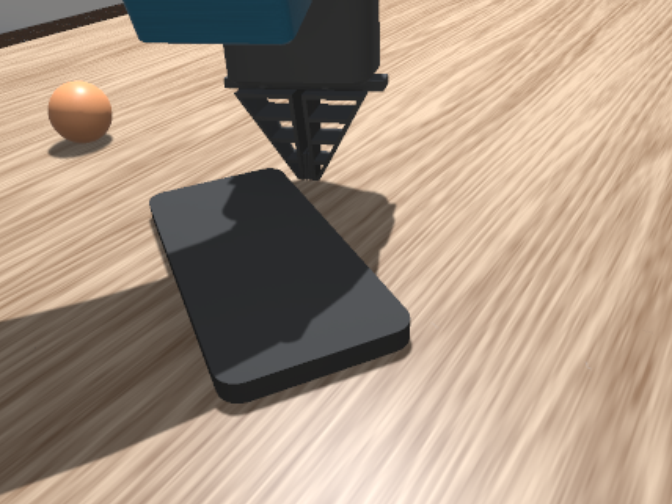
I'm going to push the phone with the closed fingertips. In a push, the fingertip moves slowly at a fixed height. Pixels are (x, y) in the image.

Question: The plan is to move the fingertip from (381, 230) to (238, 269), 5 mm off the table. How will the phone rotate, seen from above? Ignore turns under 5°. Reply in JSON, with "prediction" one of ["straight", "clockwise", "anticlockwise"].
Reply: {"prediction": "clockwise"}
